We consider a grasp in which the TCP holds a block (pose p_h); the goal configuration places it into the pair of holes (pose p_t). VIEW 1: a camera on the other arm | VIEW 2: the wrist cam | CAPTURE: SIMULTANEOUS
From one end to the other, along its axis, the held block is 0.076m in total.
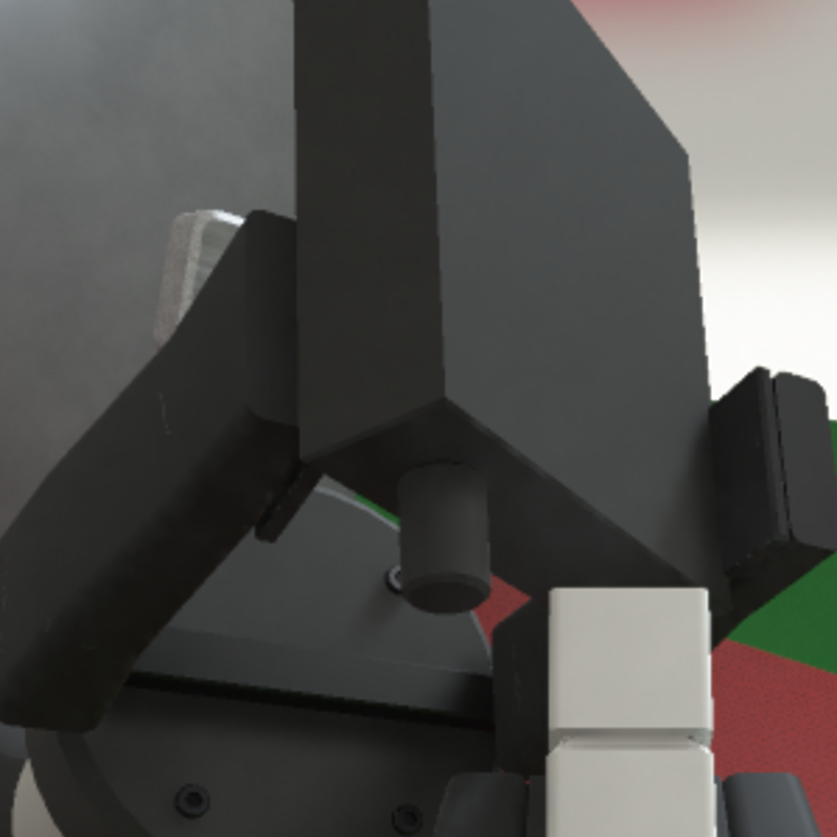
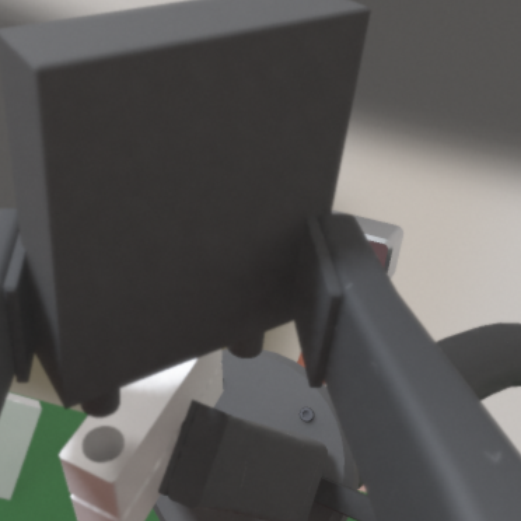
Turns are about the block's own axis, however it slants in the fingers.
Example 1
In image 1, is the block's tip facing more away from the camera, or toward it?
toward
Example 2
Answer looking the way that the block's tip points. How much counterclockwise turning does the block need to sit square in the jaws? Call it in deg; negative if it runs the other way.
-29
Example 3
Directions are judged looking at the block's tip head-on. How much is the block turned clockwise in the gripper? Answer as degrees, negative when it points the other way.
29
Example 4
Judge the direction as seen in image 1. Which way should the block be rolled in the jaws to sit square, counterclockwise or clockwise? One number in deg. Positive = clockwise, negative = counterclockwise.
-29
